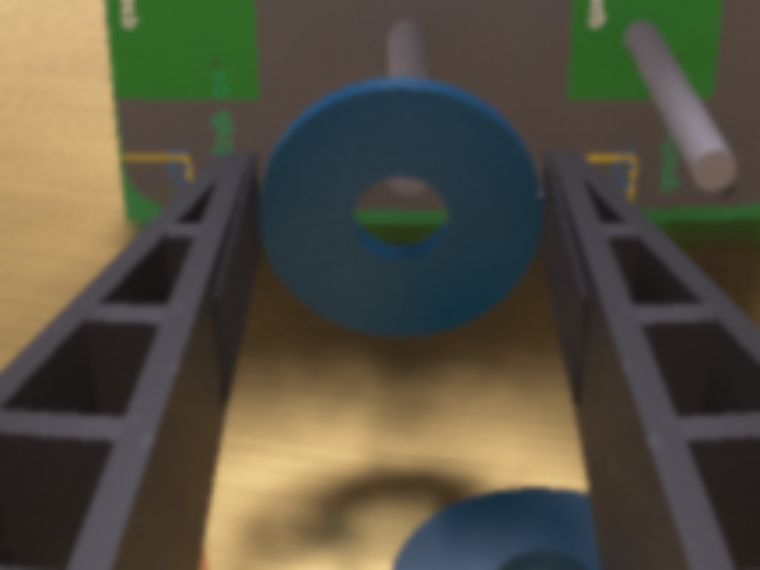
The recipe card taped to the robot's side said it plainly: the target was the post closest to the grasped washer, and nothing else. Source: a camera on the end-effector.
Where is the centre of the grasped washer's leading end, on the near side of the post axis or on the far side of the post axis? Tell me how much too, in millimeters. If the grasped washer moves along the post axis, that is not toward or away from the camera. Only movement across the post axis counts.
far side, 3.8 mm
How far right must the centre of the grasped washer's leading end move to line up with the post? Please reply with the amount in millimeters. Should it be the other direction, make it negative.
1.3
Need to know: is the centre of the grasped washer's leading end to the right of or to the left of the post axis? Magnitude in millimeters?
left, 1.3 mm
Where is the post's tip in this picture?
(409, 174)
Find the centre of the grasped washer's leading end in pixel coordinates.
(400, 205)
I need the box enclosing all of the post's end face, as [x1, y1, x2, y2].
[386, 153, 432, 194]
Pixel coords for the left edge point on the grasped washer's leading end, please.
(261, 205)
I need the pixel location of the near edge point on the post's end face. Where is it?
(409, 153)
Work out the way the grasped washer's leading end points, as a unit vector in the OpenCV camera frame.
[0.00, -0.33, 0.94]
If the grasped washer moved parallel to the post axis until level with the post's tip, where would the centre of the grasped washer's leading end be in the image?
(400, 196)
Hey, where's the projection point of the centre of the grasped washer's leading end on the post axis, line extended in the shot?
(409, 183)
